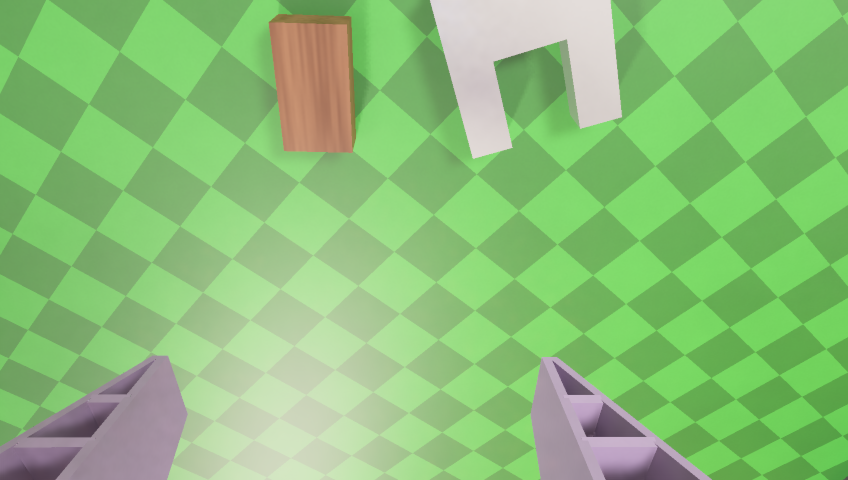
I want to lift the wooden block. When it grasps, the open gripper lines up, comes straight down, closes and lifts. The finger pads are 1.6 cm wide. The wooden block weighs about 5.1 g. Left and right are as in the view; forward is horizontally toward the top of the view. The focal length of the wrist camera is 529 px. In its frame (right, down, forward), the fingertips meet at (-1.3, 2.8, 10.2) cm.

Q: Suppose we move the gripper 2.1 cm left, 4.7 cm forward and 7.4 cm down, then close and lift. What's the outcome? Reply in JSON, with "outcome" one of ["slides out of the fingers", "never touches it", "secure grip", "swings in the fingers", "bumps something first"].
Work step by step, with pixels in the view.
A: Open fingertips: (156, 42) and (421, 47)
Their height above the table: 1.4 cm
Way in: clear.
Between the pads: nothing. They close 0.2 cm short of it.
Answer: {"outcome": "never touches it"}

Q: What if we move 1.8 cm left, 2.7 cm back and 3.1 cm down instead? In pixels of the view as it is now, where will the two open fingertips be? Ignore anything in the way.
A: (180, 367) and (437, 367)
